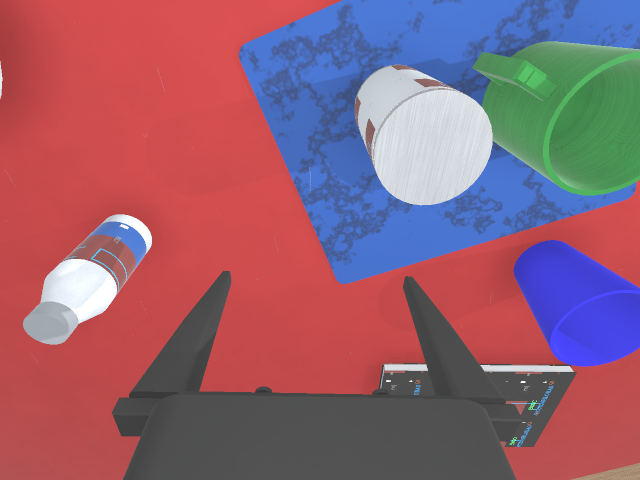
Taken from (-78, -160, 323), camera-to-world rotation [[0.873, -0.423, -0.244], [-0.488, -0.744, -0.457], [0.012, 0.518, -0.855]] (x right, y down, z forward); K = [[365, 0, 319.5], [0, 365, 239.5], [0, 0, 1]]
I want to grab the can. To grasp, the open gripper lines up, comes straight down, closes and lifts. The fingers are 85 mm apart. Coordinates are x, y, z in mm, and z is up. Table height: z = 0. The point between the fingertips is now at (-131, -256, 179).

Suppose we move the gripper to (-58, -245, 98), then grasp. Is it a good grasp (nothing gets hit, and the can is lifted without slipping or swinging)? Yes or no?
Yes

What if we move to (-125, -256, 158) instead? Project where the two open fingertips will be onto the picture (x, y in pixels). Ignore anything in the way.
(247, 248) and (405, 253)

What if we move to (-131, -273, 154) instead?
(257, 270) and (406, 274)

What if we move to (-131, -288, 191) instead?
(264, 335) and (432, 339)

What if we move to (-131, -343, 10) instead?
(317, 234) and (401, 237)
